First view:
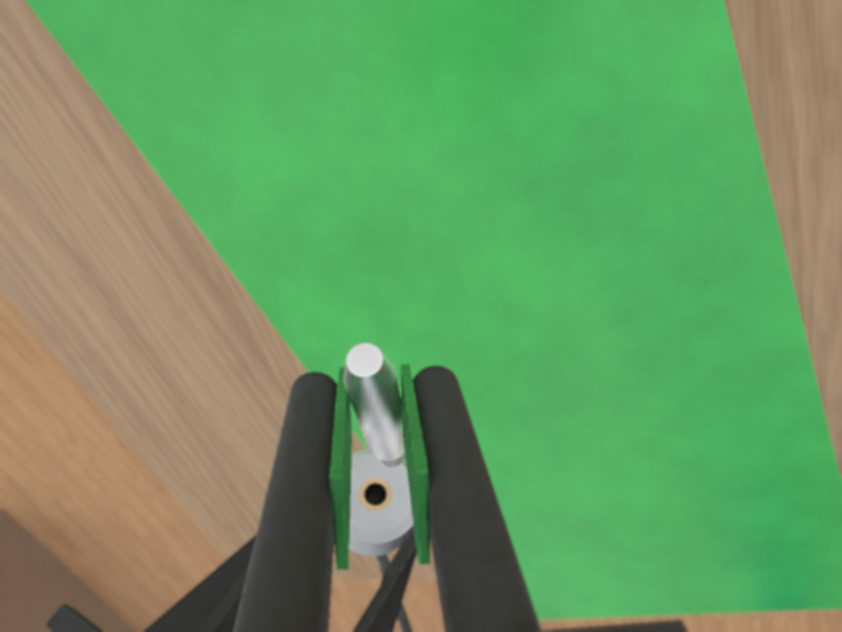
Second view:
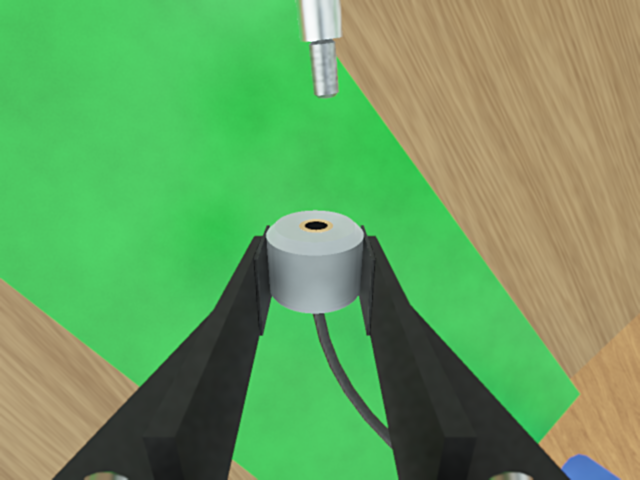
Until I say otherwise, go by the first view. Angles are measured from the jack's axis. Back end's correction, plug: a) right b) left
a
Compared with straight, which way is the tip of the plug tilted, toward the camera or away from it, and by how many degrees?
Away from the camera, 2°
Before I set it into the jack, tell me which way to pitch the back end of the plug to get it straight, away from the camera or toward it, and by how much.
Away from the camera by 2°
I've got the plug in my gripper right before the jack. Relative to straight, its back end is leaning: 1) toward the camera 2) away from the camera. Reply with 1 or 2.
1
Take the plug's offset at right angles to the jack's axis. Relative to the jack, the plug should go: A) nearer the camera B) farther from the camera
A
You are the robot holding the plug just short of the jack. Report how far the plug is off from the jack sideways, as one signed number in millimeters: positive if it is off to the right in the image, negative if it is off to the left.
+3.0 mm
